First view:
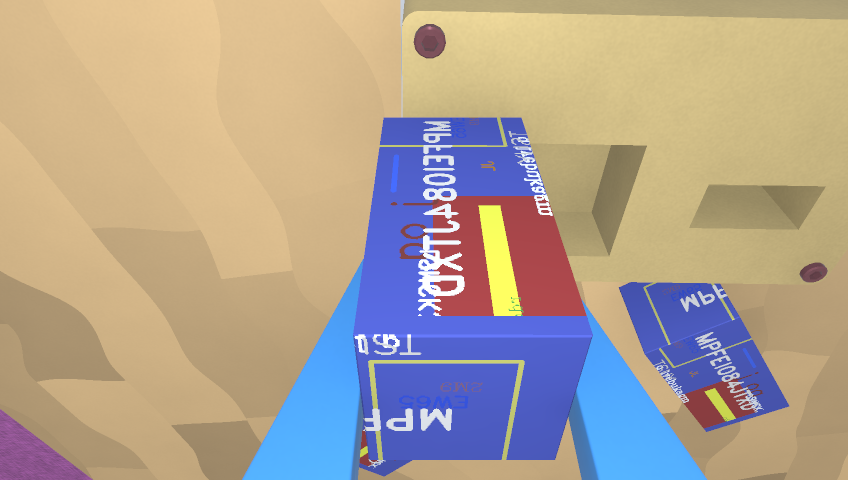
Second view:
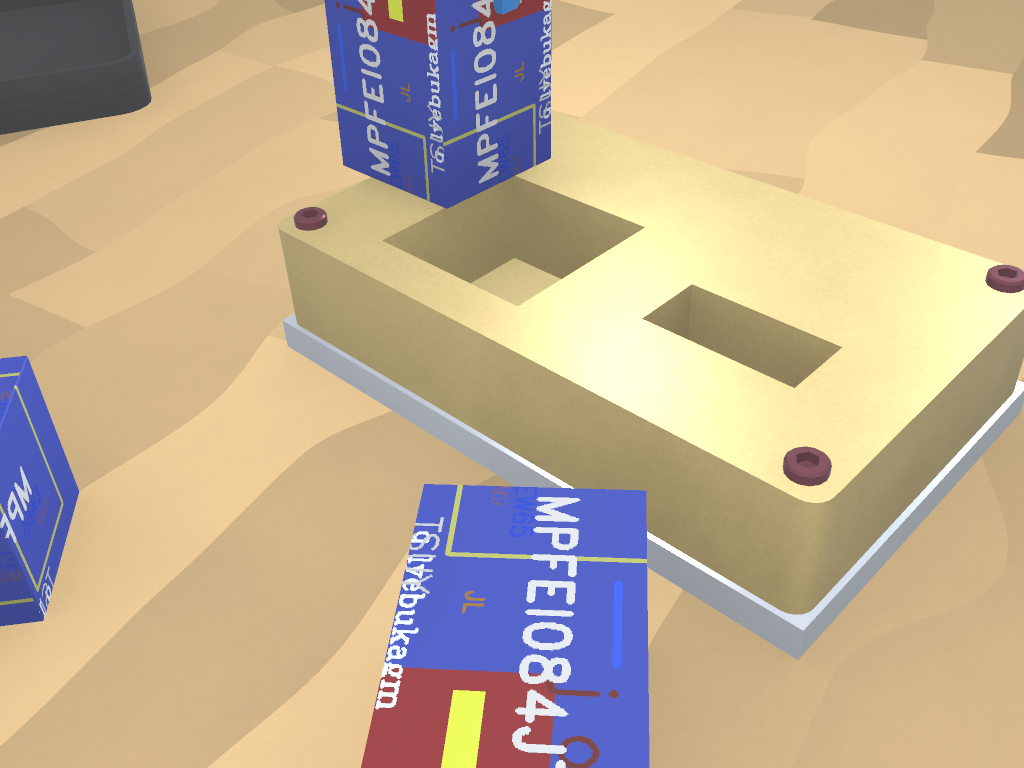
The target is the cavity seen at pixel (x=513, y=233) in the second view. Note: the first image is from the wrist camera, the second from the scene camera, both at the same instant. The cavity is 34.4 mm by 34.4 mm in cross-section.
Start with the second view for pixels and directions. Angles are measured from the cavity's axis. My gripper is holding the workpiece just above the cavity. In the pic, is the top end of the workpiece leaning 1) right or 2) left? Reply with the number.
1

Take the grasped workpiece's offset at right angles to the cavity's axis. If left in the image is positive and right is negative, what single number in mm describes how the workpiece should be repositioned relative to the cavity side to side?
-12 mm

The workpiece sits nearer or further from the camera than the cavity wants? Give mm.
Further, 26 mm.

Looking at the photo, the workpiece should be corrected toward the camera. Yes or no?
Yes

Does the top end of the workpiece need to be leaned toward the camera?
Yes

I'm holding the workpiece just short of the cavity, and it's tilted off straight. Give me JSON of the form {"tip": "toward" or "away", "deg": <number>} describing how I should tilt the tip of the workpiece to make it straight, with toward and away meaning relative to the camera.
{"tip": "away", "deg": 2}
